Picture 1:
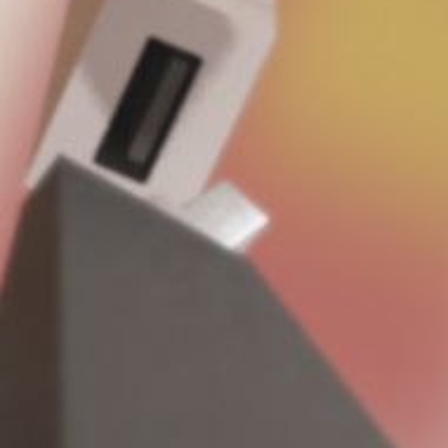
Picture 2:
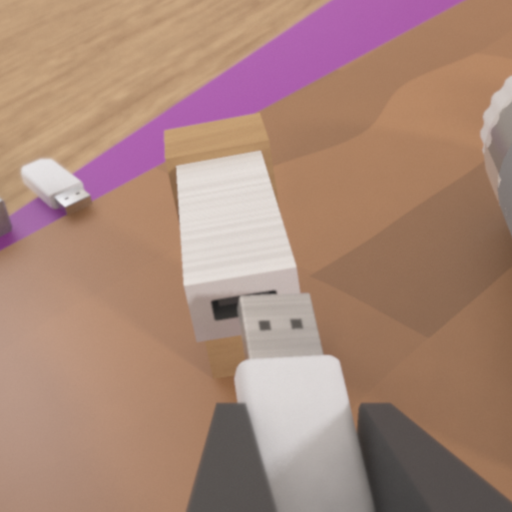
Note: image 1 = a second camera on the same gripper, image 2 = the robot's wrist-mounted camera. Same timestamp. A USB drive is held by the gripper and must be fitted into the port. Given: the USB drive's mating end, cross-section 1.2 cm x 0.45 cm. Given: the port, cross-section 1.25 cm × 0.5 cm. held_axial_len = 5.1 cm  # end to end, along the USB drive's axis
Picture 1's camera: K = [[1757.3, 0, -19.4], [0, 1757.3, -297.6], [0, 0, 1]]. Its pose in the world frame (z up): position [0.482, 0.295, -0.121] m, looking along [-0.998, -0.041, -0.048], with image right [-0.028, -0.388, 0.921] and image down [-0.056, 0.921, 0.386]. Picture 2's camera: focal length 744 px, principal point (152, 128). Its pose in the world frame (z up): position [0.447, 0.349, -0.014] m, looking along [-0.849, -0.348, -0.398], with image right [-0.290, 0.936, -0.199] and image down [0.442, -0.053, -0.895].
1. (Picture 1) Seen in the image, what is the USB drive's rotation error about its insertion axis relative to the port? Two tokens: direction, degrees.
clockwise 11
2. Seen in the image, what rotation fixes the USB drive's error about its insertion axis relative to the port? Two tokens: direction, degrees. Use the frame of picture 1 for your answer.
anticlockwise 11
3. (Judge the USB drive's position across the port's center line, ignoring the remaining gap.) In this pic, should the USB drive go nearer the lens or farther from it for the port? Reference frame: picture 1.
Nearer
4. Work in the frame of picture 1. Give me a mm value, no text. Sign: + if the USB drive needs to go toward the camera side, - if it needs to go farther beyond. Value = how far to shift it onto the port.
7
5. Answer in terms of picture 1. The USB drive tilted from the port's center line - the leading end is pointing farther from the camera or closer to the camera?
farther
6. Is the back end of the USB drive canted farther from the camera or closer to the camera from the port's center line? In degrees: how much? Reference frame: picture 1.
closer, 10°
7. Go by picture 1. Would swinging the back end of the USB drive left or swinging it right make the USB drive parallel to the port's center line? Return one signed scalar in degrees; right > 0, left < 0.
23
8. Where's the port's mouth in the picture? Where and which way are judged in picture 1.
(147, 111)
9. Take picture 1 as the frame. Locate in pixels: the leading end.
(202, 253)
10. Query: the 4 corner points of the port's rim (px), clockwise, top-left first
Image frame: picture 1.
(148, 33), (206, 58), (145, 187), (89, 162)
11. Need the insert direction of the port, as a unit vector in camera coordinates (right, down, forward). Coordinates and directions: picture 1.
[0.14, -0.22, 0.97]
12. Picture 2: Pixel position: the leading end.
(273, 300)
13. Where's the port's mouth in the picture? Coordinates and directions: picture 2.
(245, 305)
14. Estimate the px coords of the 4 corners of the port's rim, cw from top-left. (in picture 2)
(210, 300), (276, 289), (280, 310), (214, 321)
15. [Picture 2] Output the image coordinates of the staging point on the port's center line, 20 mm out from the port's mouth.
(259, 382)
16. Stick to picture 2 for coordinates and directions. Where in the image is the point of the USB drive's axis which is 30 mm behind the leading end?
(308, 486)
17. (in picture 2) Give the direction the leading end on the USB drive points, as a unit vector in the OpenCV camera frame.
[-0.06, -0.74, 0.66]
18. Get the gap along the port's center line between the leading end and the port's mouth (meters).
0.009 m
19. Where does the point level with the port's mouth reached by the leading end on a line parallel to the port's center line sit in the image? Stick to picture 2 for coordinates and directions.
(265, 270)
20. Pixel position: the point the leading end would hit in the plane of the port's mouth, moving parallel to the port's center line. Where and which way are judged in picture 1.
(205, 195)
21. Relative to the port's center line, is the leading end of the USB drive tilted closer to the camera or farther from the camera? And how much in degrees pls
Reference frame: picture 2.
closer, 24°
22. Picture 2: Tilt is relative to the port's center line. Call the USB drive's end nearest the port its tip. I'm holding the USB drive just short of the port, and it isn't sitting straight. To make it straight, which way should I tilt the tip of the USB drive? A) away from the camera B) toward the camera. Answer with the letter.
A
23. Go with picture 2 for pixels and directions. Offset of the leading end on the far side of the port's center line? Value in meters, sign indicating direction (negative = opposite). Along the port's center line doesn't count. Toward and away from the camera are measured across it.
-0.007
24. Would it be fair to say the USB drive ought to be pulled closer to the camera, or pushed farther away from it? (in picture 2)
pushed
